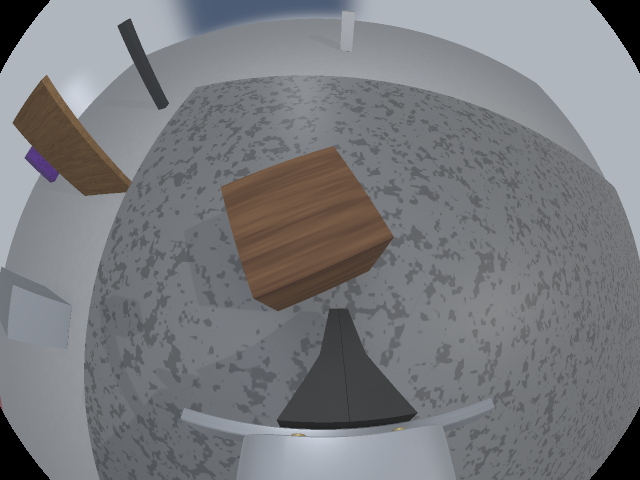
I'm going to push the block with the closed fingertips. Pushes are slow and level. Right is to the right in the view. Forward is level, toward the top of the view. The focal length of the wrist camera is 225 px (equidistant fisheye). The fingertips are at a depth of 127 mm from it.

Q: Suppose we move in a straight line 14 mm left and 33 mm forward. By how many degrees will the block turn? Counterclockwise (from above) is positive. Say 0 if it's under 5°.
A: 0
